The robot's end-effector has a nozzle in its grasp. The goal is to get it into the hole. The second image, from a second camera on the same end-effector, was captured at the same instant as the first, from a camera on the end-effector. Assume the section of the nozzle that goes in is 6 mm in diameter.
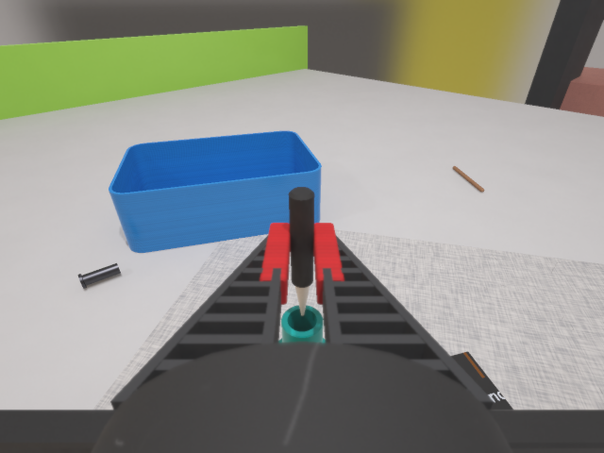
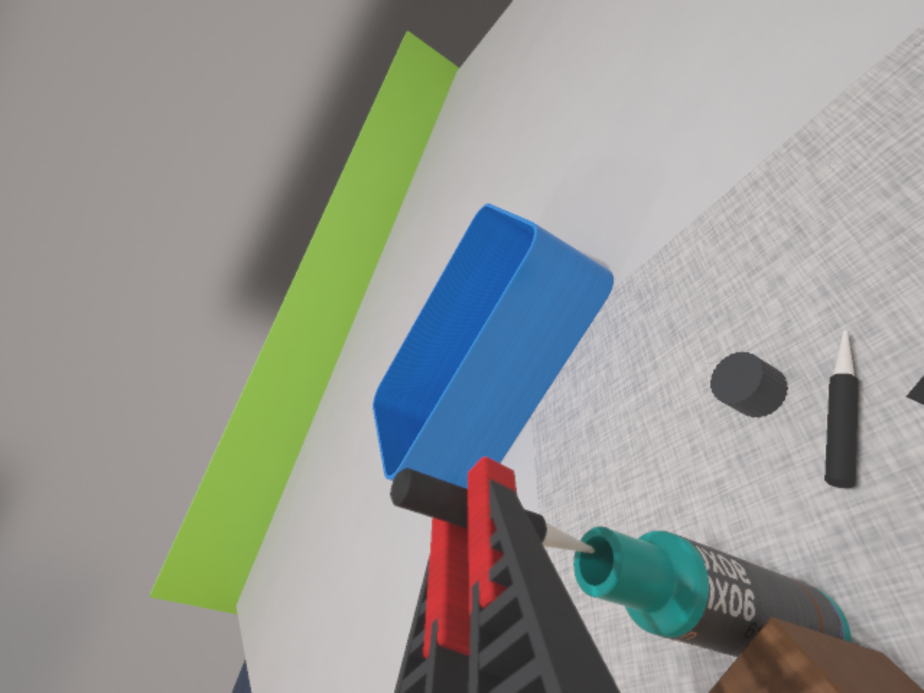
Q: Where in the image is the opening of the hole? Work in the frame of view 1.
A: (302, 319)
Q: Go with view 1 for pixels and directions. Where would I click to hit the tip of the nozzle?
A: (302, 314)
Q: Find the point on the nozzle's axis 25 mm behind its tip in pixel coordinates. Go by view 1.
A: (302, 266)
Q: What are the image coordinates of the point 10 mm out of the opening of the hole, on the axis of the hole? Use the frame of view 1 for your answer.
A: (302, 301)
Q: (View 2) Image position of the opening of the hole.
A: (595, 560)
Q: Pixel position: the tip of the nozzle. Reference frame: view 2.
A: (592, 550)
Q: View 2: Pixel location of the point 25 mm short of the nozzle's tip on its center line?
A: (512, 523)
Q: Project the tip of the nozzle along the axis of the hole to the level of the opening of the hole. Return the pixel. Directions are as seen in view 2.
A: (593, 550)
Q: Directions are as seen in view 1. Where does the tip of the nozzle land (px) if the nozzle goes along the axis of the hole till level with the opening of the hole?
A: (302, 314)
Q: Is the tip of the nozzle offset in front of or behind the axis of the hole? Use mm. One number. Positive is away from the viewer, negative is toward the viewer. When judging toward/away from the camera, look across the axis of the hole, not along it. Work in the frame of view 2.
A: +2
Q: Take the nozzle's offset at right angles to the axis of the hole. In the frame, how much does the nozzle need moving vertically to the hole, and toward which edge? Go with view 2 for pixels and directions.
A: 2 mm, toward the bottom edge
